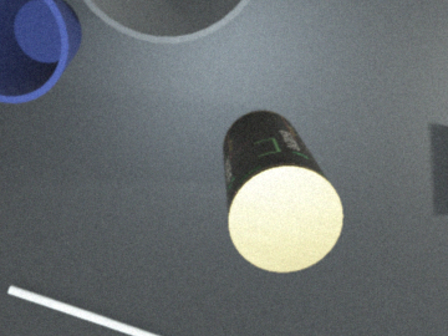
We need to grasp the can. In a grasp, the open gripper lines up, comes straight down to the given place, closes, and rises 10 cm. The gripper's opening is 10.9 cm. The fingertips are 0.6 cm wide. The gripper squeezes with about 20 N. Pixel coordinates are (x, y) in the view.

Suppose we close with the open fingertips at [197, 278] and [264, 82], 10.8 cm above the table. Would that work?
No.
